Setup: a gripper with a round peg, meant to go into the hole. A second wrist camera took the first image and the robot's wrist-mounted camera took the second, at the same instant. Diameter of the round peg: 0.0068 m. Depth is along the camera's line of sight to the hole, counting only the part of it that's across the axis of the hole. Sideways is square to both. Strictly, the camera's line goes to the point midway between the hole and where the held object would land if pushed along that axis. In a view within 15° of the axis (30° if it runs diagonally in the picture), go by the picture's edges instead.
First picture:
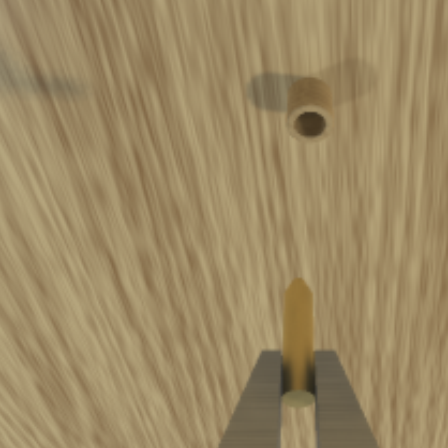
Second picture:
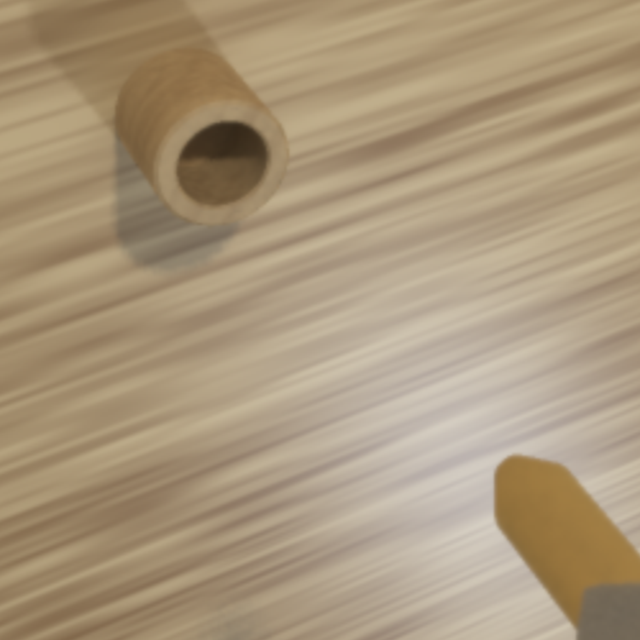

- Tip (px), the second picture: (511, 471)
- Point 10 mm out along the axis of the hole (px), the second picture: (257, 209)

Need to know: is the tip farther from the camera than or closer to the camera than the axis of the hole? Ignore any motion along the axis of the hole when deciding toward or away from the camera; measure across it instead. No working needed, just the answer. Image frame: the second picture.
Farther

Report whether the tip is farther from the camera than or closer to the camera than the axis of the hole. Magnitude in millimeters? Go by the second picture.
5.3 mm farther
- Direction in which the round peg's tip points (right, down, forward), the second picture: [-0.50, -0.37, 0.78]
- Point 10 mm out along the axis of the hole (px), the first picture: (310, 147)
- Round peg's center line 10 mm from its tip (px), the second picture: (570, 544)
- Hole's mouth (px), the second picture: (223, 165)
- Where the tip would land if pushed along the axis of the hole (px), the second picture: (279, 181)
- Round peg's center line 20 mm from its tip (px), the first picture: (298, 353)
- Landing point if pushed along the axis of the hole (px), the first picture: (298, 139)
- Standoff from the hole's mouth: 53.3 mm
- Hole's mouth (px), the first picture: (310, 125)
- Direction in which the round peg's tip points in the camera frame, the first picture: [0.00, -0.70, 0.71]

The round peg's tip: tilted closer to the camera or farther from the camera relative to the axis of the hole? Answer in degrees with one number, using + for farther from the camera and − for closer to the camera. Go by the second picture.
0
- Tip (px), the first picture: (298, 282)

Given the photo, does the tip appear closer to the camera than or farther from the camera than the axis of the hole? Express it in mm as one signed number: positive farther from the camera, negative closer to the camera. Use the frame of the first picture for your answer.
5.2

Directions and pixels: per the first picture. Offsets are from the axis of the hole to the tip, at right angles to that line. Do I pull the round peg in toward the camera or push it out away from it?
Pull it in toward the camera, 5.2 mm.
